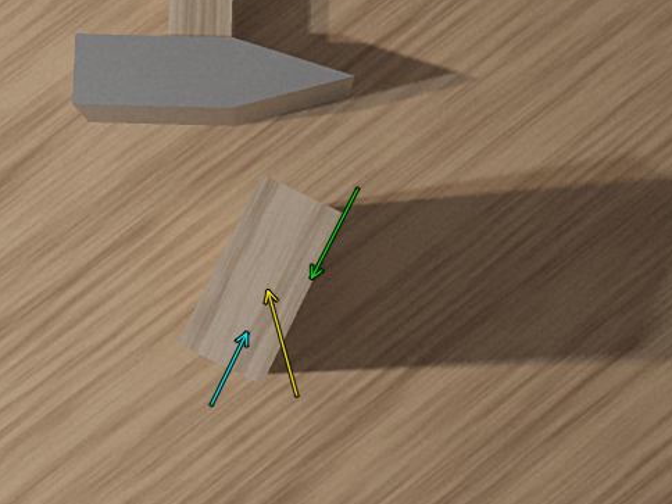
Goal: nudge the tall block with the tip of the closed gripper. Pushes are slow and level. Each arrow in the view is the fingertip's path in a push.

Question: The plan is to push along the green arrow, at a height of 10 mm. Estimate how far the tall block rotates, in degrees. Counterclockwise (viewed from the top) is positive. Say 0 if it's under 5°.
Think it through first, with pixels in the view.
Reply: The push goes from (357, 188) to (311, 277).
In the view, it goes mostly down.
The center of mass is at (264, 286). Projected to the push's height, it's at (266, 291).
The push's line passes right of the center of mass.
Pushing down, right of the center of mass, turns it clockwise.
Answer: -14
